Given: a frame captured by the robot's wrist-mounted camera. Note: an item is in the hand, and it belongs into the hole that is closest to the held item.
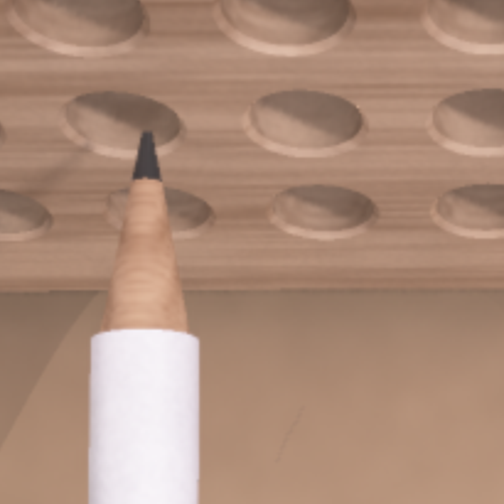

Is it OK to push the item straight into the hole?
Not yet. Swing the item's tail end 4.3° left and 10.8° towards the camera, pivoting on its leading end. Shift the item 2 mm left and 5 mm away from the camera. Then guide it straight in.
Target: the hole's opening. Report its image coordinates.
(122, 126)
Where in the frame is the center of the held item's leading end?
(147, 132)
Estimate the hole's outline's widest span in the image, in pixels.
116
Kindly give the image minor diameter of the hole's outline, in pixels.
58
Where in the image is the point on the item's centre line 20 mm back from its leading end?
(145, 339)
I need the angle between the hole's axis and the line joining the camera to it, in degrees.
59.1
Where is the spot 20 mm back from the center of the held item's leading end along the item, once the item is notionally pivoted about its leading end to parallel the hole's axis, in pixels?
(129, 325)
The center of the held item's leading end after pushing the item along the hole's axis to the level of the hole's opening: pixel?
(149, 102)
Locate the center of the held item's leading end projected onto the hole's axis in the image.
(119, 156)
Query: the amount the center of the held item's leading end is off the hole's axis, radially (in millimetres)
6
